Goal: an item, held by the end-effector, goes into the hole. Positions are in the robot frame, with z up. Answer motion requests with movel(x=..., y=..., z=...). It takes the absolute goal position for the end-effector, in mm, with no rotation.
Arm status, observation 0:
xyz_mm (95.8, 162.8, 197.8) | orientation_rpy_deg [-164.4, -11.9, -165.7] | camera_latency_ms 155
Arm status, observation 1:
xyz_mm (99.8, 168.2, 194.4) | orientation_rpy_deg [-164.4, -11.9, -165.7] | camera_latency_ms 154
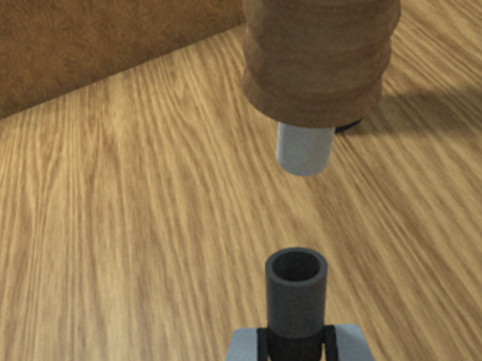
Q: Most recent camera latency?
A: 154 ms

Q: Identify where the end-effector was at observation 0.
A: (95.8, 162.8, 197.8)
